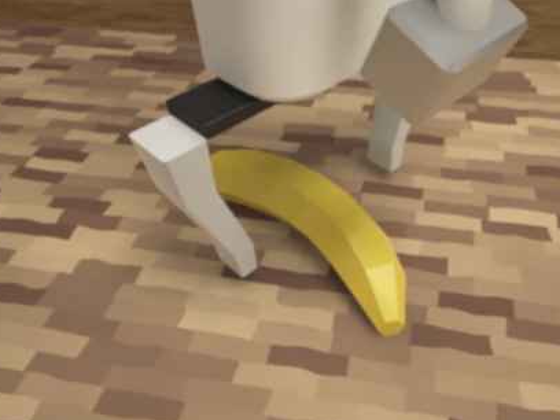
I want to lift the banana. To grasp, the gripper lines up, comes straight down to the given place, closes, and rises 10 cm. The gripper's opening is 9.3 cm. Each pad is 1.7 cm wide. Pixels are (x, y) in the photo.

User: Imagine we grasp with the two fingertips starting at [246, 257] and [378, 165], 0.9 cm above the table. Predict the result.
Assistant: It's held firmly, and lifts cleanly.
